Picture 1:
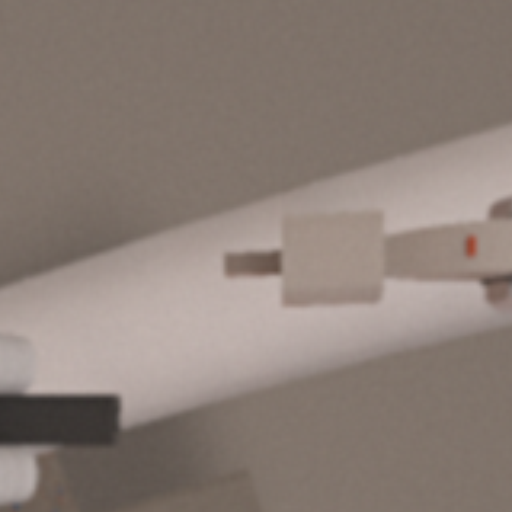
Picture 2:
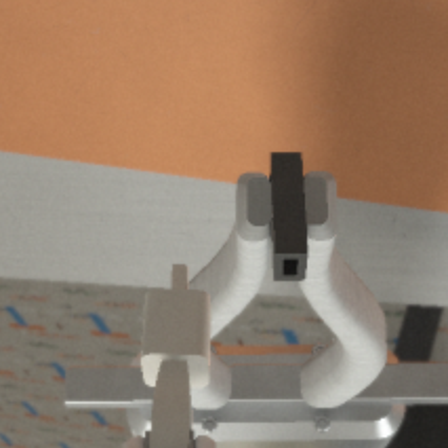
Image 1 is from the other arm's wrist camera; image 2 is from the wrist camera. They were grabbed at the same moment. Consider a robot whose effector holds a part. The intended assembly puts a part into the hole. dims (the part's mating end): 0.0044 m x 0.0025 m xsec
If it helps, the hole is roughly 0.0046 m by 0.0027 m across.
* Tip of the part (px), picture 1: (224, 265)
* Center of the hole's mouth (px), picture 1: (117, 420)
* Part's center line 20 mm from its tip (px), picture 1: (394, 256)
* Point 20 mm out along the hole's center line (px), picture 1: (296, 421)
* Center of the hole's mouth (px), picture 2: (290, 267)
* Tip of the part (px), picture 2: (180, 272)
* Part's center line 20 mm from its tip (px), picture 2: (175, 380)
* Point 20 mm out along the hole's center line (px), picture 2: (295, 361)
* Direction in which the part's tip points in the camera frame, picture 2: [0.03, -0.90, 0.44]
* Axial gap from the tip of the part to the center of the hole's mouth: 11.6 mm
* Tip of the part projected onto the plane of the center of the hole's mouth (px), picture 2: (181, 216)
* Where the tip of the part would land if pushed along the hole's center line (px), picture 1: (130, 267)
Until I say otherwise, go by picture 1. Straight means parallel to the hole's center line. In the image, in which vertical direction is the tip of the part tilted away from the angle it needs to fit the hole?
Down
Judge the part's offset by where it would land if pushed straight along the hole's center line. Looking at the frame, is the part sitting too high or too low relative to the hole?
Too high
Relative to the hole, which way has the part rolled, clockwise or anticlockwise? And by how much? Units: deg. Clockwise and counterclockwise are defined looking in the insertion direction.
Hard to tell from this view: somewhere between 8° clockwise and 24° anticlockwise. A closer look or another angle would help.
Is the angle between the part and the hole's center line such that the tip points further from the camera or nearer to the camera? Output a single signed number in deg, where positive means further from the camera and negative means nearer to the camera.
3
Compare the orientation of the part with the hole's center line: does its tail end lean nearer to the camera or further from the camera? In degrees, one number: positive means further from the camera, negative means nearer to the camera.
-3
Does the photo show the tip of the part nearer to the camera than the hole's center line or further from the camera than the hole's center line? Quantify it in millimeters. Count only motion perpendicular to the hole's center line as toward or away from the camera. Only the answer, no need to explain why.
15.1 mm further
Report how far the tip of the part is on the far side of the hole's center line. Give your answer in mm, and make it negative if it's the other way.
15.1
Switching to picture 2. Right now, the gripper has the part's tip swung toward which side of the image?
Right
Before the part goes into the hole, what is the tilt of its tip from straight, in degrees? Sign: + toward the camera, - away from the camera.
+3°
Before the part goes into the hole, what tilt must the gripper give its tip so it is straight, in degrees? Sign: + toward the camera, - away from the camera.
-3°
